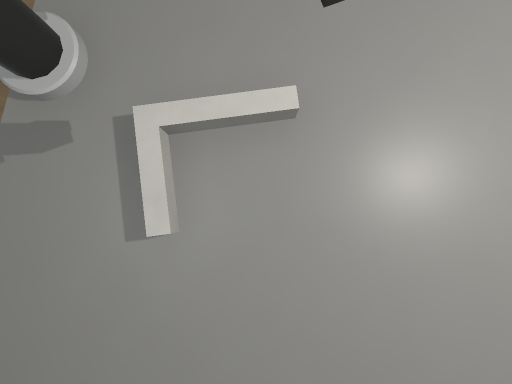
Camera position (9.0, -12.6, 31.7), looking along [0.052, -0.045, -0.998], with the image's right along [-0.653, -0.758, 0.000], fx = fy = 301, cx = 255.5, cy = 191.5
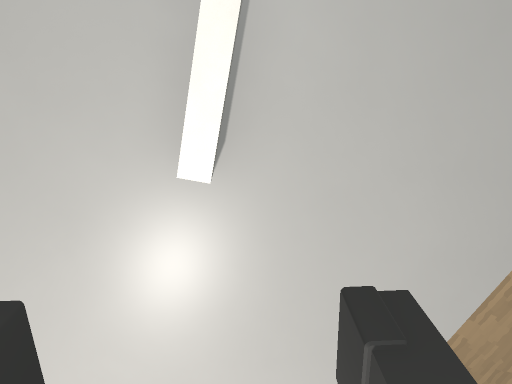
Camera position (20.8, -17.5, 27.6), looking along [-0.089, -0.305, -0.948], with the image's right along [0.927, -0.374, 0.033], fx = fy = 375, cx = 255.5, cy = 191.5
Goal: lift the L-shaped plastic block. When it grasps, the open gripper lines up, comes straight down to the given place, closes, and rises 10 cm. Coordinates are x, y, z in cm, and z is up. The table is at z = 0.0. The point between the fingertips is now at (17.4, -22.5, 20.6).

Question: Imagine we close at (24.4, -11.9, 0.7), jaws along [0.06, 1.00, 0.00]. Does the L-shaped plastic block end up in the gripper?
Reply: No.
